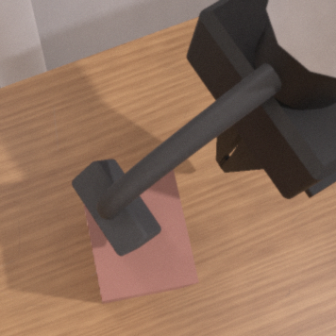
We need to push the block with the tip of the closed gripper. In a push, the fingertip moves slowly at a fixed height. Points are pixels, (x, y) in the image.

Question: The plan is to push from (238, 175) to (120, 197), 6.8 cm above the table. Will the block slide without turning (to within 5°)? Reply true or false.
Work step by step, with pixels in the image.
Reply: In the image, it goes mostly left.
The center of mass is at (134, 242). Projected to the push's height, it's at (136, 237).
The push's line passes above the center of mass.
Pushing left, above the center of mass, turns it counterclockwise.
Answer: false
